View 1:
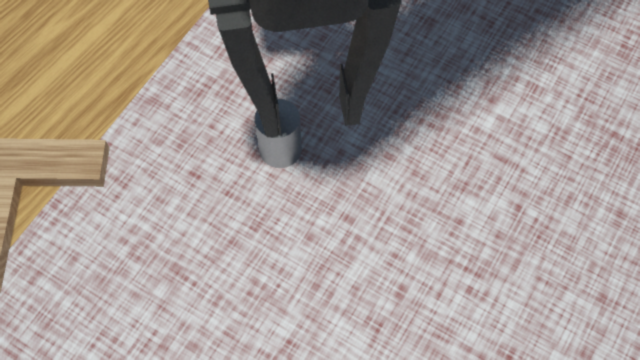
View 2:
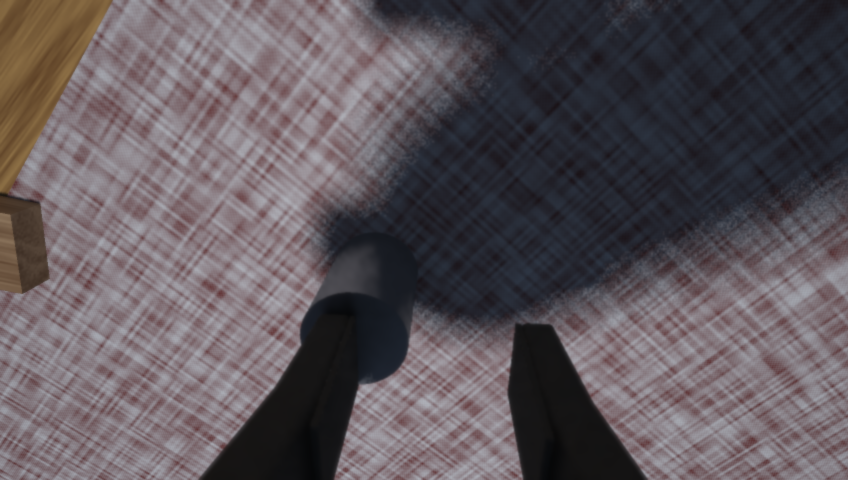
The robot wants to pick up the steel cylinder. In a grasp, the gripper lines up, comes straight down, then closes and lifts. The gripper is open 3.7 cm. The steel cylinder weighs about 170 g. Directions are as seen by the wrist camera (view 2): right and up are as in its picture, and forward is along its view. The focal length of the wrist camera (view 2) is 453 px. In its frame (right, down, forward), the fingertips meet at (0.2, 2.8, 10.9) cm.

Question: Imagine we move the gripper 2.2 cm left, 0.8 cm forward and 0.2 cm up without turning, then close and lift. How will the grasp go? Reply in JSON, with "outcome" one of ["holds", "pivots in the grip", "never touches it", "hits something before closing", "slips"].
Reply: {"outcome": "holds"}
